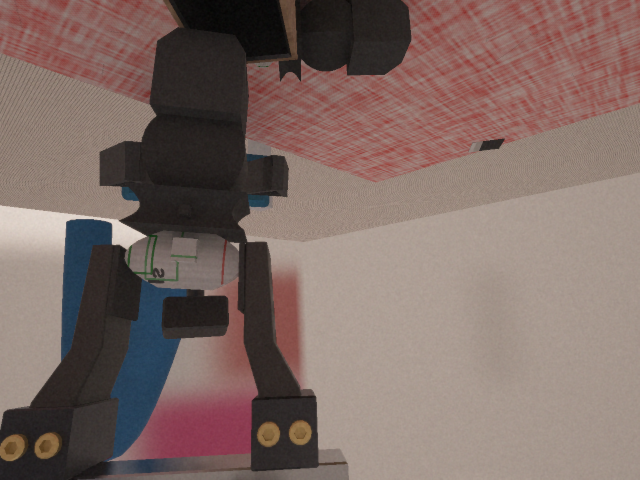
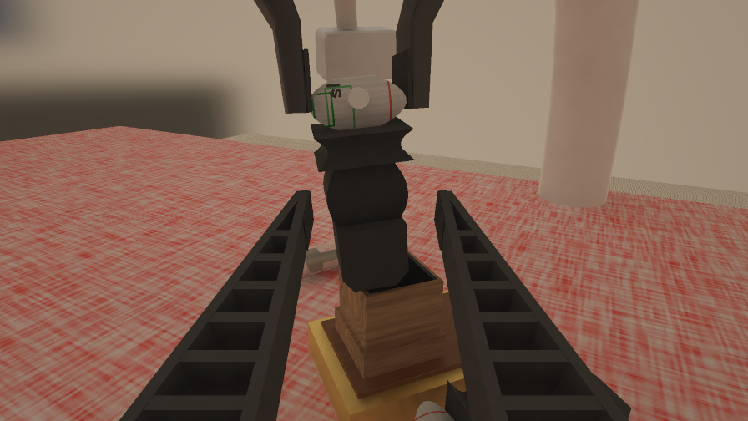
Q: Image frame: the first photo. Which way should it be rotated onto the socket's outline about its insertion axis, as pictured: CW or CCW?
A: CCW
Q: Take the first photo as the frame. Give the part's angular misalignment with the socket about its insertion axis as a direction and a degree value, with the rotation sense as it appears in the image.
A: clockwise 12 deg
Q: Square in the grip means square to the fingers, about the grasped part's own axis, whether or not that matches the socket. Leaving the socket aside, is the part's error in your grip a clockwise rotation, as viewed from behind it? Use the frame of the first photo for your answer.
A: Yes
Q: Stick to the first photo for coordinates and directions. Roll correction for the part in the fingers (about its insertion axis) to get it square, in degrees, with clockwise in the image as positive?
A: -5°
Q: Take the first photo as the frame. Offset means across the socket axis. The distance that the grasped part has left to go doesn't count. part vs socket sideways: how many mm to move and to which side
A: 8.8 mm, right
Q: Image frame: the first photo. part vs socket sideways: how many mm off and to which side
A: 8.8 mm, left
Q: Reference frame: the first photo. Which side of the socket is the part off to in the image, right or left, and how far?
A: Left, 8.8 mm
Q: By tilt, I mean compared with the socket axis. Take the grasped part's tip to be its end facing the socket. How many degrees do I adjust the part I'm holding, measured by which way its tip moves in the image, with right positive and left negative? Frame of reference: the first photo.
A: -5°
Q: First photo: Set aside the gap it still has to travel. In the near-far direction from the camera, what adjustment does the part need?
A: Move it nearer the camera.
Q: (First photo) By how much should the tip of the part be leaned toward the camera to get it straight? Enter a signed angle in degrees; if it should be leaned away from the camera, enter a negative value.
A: -2°
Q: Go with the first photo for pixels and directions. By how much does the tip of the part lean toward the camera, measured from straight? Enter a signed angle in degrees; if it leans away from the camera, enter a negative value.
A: 2°
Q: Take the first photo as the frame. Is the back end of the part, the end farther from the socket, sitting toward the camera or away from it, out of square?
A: Away from it
